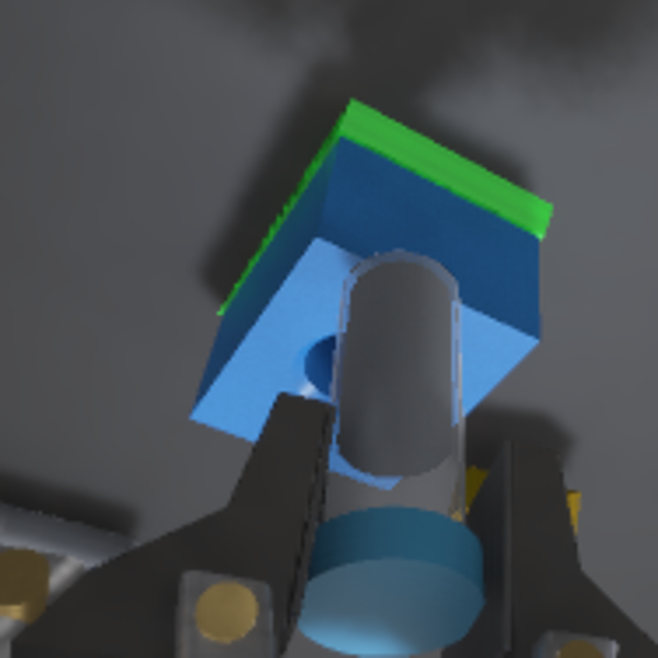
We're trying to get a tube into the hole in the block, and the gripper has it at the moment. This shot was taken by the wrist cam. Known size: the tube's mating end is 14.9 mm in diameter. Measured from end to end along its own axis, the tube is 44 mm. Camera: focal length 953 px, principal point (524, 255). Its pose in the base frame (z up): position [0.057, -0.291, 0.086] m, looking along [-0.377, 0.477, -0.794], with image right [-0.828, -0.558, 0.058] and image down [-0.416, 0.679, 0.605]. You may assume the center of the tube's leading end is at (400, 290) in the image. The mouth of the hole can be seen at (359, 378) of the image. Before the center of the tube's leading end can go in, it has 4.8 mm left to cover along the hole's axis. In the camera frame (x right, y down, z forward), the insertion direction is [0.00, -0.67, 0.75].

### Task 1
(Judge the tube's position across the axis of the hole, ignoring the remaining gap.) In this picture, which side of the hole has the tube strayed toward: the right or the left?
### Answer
It has strayed toward the right.

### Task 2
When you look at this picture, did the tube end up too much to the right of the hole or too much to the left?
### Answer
right
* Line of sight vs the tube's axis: 43°
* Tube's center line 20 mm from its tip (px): (396, 412)
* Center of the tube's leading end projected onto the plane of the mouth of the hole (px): (404, 265)

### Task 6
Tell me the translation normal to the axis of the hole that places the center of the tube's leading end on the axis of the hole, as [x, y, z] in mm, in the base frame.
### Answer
[-5.6, 23.3, -2.2]
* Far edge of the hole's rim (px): (354, 413)

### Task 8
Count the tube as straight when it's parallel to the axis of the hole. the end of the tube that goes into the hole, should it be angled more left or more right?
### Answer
right

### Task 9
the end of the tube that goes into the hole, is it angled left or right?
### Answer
left

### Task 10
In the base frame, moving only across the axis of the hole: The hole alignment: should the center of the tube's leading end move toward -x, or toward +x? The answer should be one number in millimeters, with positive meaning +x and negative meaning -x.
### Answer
-5.6
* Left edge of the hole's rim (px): (302, 370)
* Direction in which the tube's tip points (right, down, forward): [-0.07, -0.66, 0.75]
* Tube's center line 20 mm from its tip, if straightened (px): (384, 413)

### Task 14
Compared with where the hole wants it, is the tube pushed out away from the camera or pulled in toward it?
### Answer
Pulled in

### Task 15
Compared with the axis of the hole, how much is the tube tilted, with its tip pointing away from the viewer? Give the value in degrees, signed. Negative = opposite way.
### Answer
1
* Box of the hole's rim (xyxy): [302, 339, 415, 414]

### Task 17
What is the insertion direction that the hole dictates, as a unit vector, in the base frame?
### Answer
[0.00, -0.09, -1.00]

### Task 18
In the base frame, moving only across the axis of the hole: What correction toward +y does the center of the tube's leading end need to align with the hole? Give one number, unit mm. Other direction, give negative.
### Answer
23.3
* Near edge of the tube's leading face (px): (407, 251)
